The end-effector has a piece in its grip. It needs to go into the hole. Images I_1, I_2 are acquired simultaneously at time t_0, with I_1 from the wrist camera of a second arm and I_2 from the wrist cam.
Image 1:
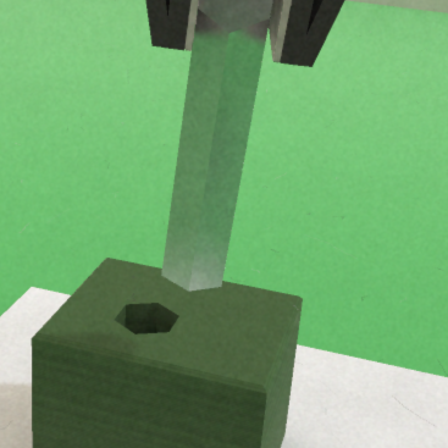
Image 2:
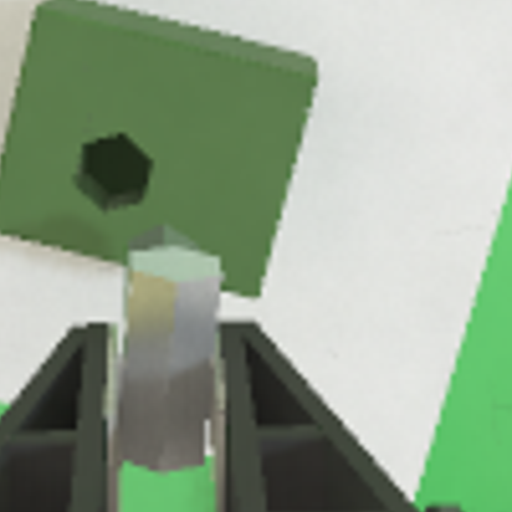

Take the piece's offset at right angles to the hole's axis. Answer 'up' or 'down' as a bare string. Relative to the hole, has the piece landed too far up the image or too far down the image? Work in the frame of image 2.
down
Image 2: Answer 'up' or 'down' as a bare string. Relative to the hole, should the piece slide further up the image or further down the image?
up
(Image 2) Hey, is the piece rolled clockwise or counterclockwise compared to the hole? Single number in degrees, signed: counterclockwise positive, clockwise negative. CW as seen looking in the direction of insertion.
10
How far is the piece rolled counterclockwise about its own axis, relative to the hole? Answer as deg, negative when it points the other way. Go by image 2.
10
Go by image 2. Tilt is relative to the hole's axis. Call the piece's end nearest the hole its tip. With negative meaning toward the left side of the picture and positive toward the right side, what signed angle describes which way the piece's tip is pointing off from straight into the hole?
-4°
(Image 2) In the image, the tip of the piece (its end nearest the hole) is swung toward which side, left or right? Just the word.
left
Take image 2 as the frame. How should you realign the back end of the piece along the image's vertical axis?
Tilt it up
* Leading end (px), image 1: x=193, y=274
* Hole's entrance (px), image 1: x=146, y=317
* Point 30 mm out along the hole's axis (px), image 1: x=156, y=132
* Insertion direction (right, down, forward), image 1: [-0.05, 0.93, 0.37]
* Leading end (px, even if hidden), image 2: x=161, y=260
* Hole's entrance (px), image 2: x=113, y=172
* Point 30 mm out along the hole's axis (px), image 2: x=88, y=216
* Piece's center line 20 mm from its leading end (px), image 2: x=162, y=323
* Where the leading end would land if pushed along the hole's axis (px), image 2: x=167, y=240
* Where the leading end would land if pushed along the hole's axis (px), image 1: x=187, y=351
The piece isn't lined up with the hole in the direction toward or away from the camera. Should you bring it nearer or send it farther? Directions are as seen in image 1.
Farther
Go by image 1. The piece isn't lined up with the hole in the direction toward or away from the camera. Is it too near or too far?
Too near
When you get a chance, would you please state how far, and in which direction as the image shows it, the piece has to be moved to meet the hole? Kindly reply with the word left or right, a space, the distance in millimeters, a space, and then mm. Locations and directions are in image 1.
left 6.3 mm
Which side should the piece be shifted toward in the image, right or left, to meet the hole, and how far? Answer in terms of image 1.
Left, 6.3 mm
